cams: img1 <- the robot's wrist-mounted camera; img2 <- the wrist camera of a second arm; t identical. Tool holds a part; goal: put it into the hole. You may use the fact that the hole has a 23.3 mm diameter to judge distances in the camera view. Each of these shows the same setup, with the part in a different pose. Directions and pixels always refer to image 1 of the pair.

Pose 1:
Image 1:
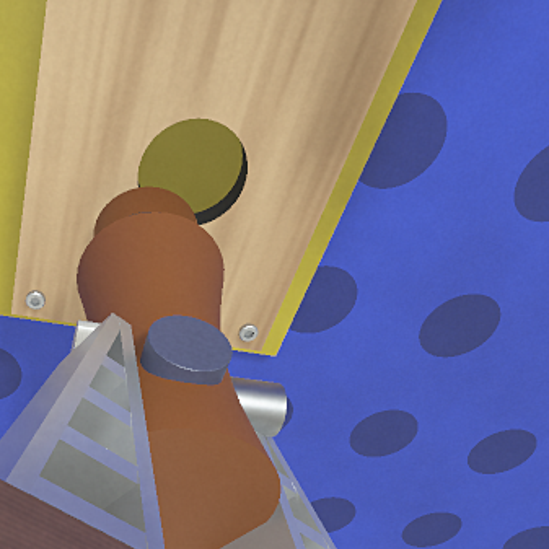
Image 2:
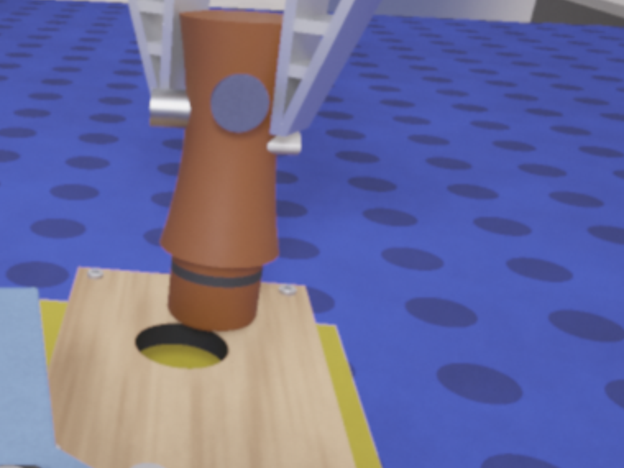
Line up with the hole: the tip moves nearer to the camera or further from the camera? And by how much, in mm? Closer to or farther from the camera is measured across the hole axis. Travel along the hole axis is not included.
9.0 mm nearer
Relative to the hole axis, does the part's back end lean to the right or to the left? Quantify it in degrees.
1° left

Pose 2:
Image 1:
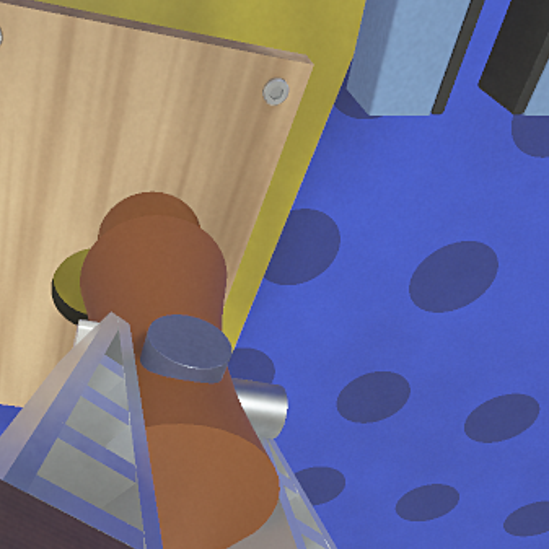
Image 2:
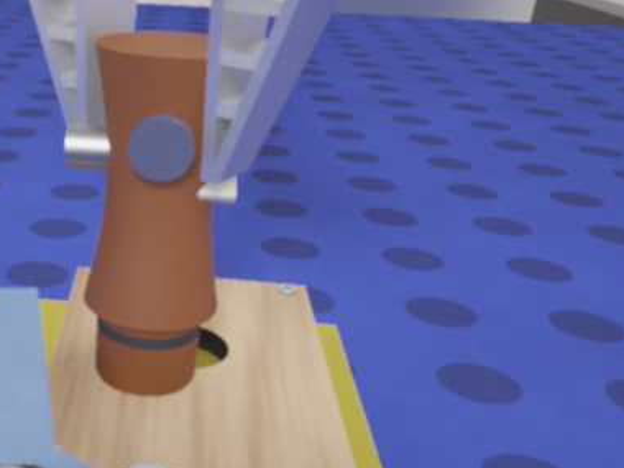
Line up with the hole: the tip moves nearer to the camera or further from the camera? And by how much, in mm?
14.0 mm further
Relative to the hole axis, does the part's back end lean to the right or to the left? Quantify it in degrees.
0°

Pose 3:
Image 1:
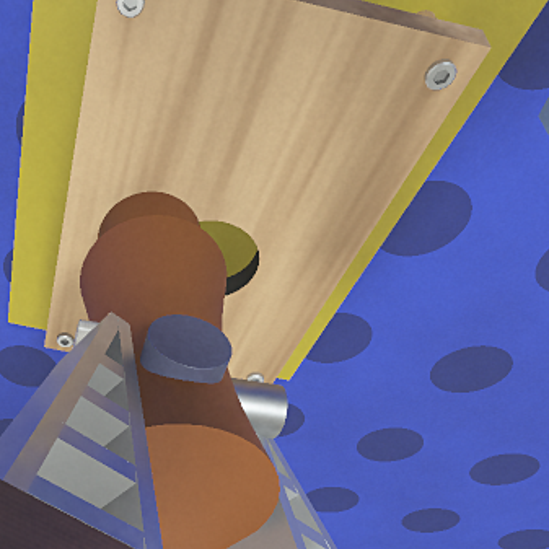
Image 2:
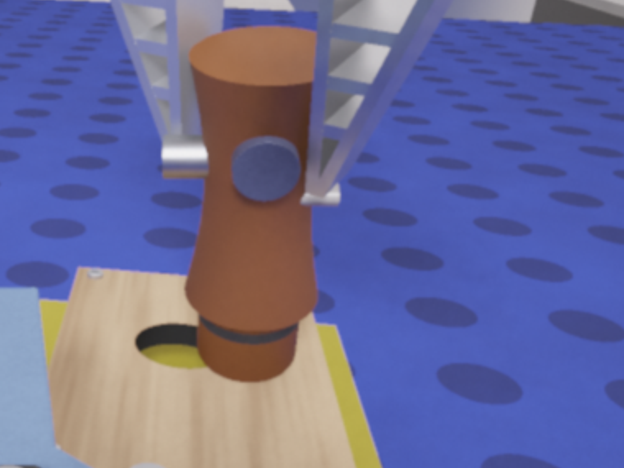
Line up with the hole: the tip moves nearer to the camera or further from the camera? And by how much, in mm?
8.0 mm further
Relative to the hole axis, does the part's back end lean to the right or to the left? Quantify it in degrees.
6° right

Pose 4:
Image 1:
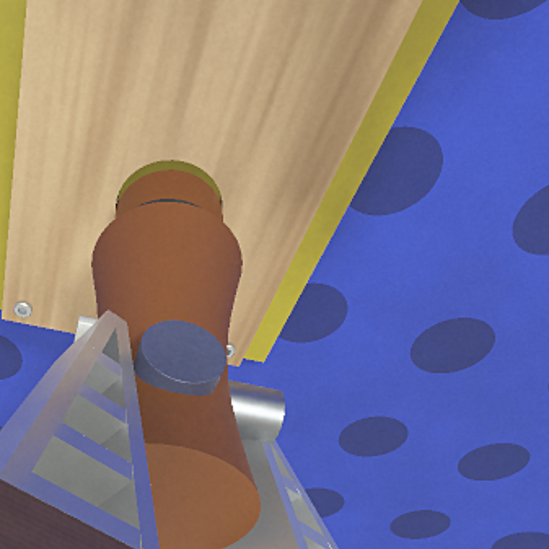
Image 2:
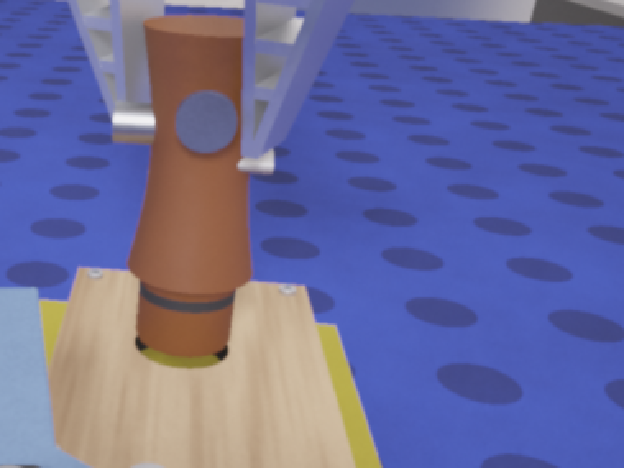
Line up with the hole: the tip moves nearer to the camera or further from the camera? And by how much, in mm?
0.1 mm further
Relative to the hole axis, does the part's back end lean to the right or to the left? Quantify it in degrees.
0°
